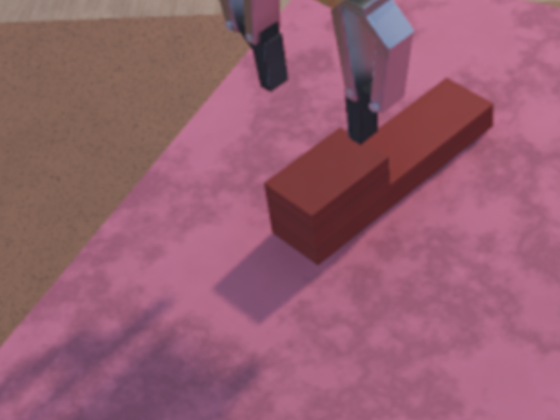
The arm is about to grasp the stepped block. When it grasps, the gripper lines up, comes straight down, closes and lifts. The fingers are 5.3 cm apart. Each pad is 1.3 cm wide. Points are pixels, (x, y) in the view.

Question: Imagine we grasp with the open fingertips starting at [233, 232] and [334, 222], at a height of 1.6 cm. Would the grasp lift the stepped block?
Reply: No.
